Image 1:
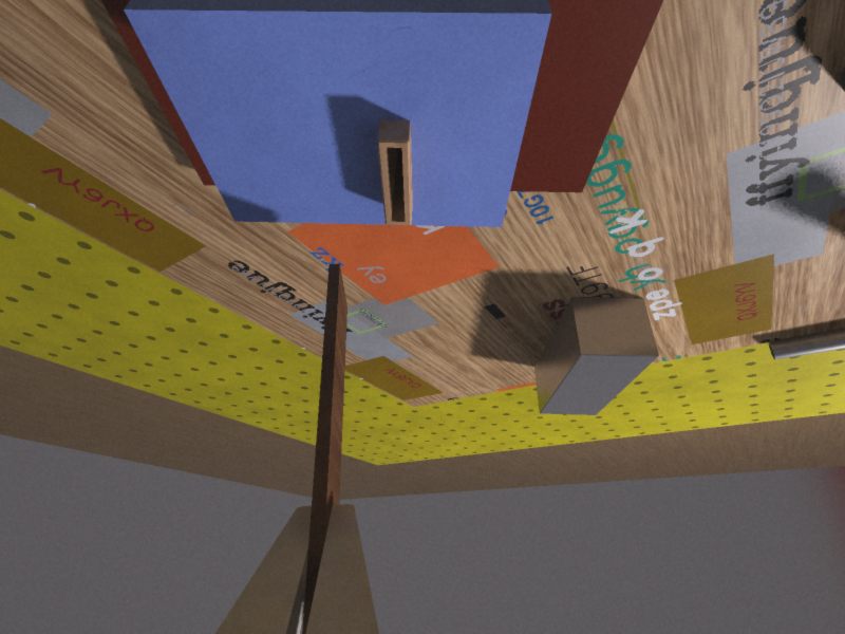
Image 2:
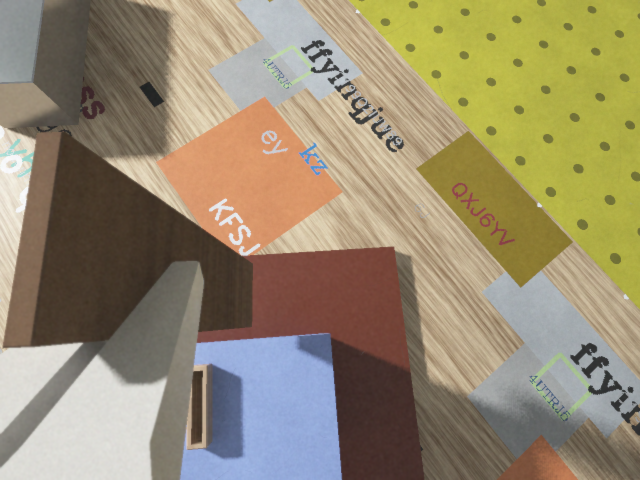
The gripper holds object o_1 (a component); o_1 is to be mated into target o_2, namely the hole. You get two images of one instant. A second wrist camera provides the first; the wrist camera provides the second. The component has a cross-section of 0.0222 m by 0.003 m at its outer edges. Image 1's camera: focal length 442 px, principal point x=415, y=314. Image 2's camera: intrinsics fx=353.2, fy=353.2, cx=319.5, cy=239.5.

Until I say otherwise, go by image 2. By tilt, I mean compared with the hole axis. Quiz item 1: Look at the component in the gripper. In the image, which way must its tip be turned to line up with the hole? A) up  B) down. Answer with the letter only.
B

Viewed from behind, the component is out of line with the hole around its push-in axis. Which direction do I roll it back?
Counterclockwise

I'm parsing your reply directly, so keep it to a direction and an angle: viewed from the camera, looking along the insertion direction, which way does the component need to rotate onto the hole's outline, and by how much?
counterclockwise 3°

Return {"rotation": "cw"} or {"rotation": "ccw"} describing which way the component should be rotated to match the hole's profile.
{"rotation": "ccw"}

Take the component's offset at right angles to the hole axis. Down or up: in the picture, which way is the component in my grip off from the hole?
up

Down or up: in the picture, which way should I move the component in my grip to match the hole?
down

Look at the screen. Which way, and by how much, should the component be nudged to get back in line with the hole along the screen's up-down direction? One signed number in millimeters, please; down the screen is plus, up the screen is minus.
+37.1 mm

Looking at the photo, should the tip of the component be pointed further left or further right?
It should be pointed further left.

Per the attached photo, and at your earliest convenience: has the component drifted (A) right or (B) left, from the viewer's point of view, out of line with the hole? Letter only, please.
A

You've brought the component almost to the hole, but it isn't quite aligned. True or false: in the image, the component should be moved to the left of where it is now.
True

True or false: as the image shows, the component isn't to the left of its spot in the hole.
True
